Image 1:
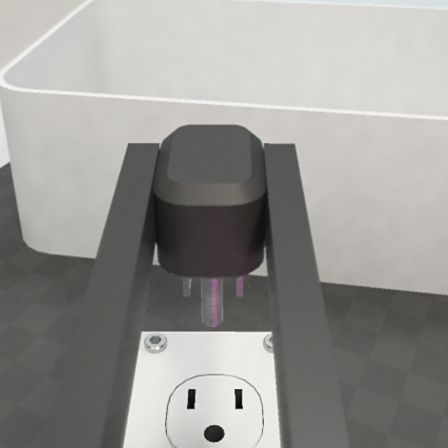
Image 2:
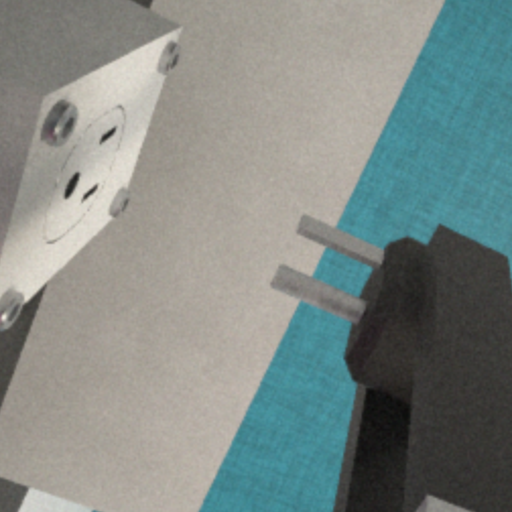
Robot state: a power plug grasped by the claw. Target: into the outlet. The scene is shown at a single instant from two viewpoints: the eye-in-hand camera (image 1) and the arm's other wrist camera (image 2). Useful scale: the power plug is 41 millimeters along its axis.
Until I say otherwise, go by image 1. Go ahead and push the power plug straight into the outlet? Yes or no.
Yes. It's lined up and straight, so guide it straight in.
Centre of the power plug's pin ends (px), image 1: (212, 303)
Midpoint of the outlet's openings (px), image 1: (214, 414)
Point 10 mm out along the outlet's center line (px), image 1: (214, 387)
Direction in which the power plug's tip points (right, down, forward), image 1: [0.00, 0.89, 0.46]
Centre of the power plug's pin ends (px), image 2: (281, 260)
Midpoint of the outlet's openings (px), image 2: (86, 173)
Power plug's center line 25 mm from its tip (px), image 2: (399, 313)
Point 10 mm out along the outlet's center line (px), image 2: (141, 198)
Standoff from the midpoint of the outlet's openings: 37 mm
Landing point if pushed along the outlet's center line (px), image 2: (86, 173)
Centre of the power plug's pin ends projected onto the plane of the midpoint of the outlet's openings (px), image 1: (214, 414)

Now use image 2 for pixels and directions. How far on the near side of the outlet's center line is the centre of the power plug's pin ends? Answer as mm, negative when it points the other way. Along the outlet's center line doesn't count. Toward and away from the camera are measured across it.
0
